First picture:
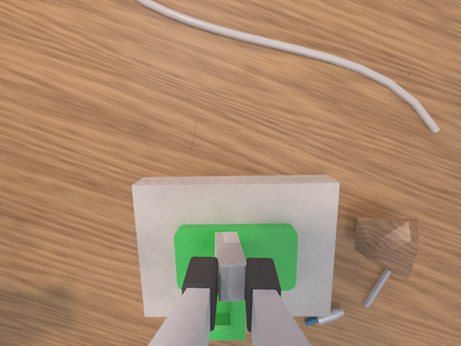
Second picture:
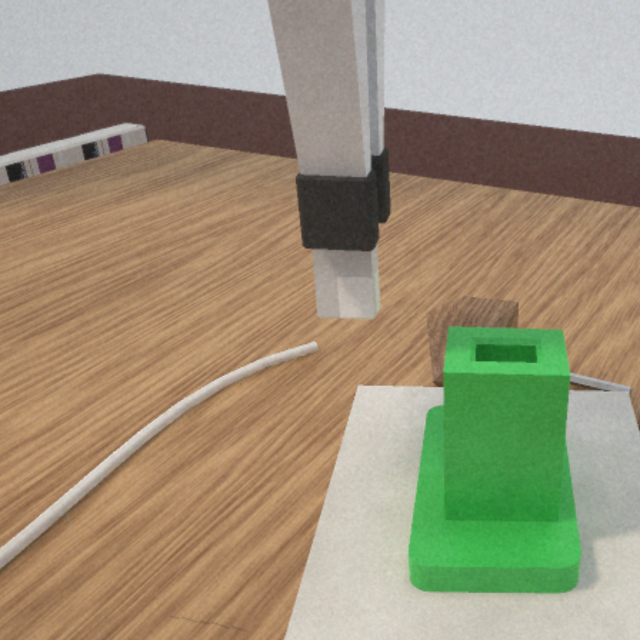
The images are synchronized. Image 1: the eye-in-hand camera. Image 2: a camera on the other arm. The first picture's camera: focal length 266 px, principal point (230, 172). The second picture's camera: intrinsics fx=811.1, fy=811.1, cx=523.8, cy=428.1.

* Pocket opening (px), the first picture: (219, 314)
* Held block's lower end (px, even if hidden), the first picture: (225, 246)
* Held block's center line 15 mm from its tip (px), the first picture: (229, 264)
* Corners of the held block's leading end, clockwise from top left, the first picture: (216, 233), (234, 232), (234, 259), (216, 260)
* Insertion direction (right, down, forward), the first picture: [0.01, -0.22, 0.98]
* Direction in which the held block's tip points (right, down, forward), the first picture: [-0.11, -0.20, 0.97]
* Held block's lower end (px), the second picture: (349, 314)
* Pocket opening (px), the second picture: (506, 349)
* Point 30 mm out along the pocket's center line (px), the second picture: (510, 240)
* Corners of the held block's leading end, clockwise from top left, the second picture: (328, 308), (377, 310), (372, 319), (321, 318)
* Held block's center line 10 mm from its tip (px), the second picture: (347, 276)
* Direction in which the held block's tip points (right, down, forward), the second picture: [-0.03, 0.91, 0.42]
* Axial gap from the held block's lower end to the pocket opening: 0.71 cm
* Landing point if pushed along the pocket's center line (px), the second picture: (351, 338)
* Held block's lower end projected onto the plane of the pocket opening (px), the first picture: (226, 239)
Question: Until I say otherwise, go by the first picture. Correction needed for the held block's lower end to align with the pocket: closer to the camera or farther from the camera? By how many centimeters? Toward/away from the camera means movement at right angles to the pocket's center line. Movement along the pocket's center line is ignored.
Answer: 4.18 cm farther
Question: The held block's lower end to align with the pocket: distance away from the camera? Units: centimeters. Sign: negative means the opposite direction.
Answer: 4.18
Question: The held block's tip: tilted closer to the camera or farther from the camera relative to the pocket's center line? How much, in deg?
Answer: 1° farther
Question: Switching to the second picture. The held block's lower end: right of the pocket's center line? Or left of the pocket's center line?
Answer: Left
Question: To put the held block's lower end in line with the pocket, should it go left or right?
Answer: Right
